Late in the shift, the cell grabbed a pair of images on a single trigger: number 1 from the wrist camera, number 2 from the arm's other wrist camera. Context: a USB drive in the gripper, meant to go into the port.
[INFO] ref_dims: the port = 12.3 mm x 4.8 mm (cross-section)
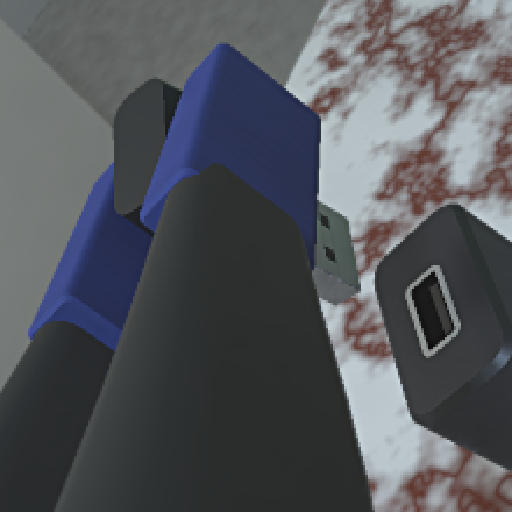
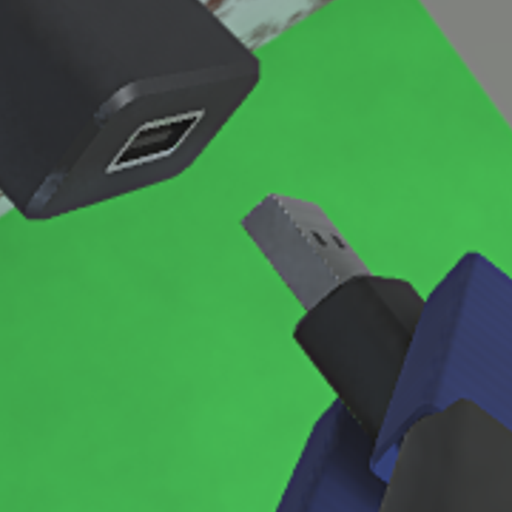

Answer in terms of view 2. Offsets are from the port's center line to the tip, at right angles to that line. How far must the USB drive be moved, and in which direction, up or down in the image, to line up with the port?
3.8 mm down
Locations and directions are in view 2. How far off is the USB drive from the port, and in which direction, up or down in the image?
3.8 mm up
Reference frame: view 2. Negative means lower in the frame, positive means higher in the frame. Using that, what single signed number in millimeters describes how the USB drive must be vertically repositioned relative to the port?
-3.8 mm
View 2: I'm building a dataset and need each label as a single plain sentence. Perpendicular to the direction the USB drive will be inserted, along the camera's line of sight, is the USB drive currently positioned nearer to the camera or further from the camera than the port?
It is positioned further from the camera.
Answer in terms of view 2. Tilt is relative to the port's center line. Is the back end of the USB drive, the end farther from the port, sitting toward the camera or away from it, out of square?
Toward the camera
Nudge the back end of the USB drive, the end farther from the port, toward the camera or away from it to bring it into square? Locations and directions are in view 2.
Away from it
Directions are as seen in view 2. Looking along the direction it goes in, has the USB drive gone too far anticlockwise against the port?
No
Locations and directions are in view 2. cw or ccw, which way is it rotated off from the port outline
cw
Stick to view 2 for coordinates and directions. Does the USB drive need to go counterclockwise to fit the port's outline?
Yes
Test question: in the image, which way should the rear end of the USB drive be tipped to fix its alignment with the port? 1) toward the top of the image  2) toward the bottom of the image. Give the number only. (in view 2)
1
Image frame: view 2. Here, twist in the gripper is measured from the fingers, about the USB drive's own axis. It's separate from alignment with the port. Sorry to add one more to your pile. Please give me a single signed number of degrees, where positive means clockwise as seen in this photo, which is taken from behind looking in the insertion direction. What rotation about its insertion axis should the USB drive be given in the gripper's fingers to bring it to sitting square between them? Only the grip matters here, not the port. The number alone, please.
-11.3
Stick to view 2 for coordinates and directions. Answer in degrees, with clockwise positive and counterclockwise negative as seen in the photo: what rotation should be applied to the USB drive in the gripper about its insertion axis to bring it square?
-11.3°
